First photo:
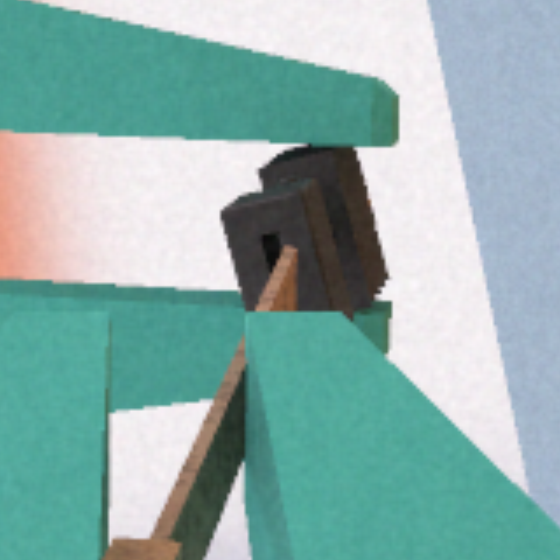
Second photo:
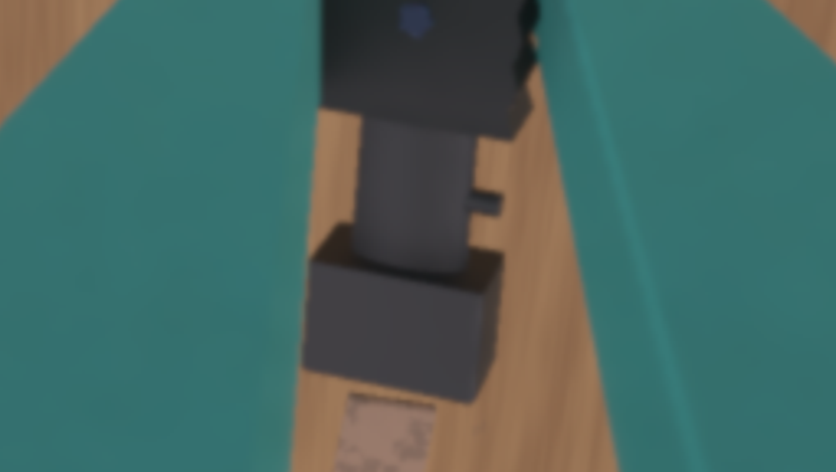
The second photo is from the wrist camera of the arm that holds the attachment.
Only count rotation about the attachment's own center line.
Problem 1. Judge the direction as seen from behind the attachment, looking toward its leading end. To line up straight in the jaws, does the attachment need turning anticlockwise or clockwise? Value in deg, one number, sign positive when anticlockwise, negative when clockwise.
+16.4
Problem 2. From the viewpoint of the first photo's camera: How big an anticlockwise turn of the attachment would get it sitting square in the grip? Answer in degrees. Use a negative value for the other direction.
-16.4
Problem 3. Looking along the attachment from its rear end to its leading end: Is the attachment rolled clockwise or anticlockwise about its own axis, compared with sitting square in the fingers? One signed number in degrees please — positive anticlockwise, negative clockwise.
-16.4
